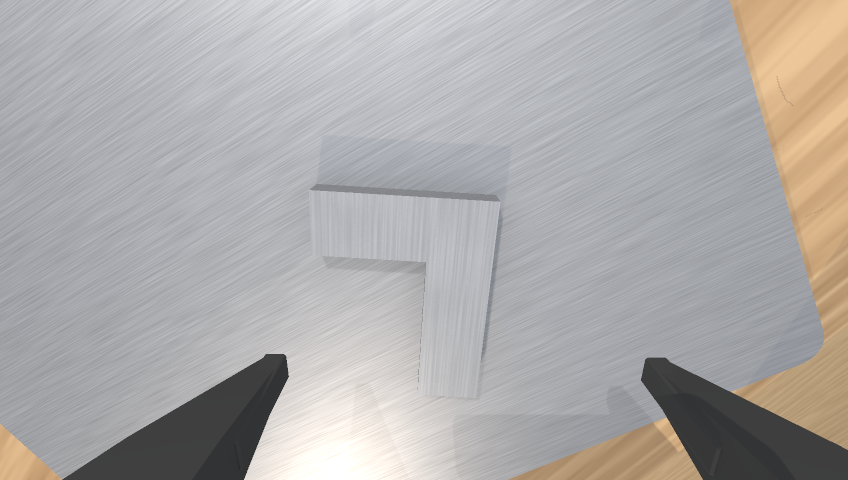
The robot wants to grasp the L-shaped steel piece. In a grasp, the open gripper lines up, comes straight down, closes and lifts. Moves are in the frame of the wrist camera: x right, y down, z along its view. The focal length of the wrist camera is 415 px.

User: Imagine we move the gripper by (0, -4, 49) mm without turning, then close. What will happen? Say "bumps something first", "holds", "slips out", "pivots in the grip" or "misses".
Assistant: holds
